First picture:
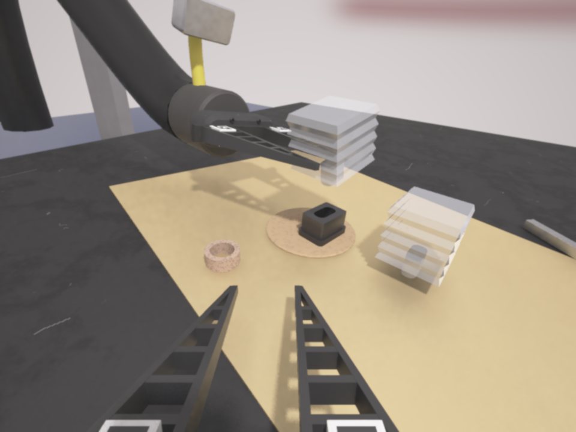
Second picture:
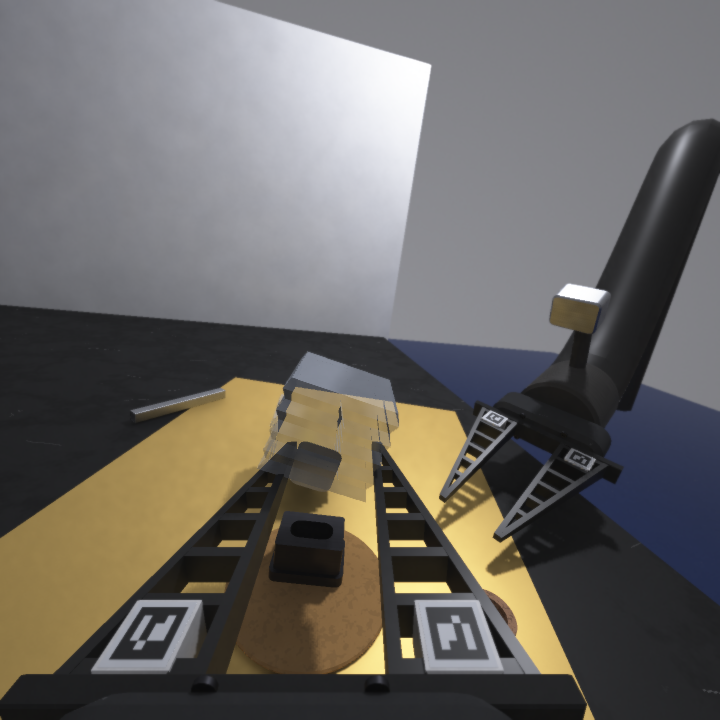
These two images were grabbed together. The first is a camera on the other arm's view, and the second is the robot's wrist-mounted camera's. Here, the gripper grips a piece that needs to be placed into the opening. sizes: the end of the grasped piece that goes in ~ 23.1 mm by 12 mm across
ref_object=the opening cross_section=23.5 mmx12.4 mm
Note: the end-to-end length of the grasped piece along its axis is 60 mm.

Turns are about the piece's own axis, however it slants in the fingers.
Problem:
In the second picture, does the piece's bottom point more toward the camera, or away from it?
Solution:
away
